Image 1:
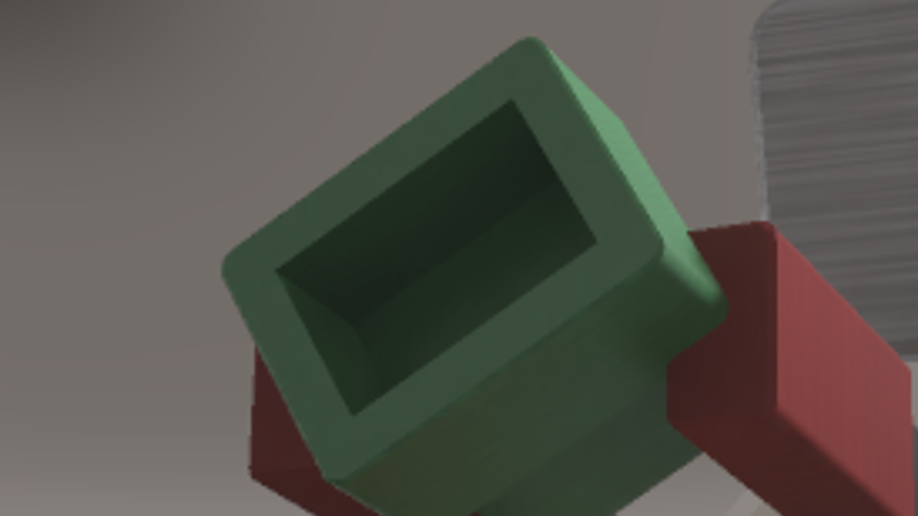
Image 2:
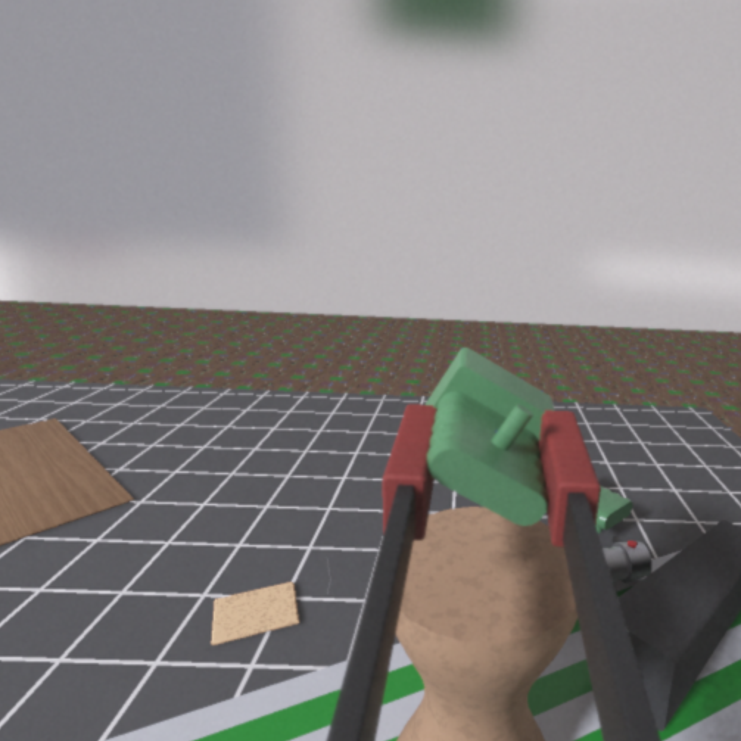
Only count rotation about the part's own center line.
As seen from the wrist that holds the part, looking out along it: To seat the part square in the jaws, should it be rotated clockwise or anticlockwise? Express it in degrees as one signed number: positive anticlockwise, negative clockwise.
+29
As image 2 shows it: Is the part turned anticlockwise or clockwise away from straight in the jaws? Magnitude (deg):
Clockwise, 29°
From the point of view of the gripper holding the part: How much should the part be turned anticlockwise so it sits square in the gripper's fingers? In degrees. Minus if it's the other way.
+29
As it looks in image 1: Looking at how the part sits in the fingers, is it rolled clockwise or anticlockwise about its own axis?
Anticlockwise
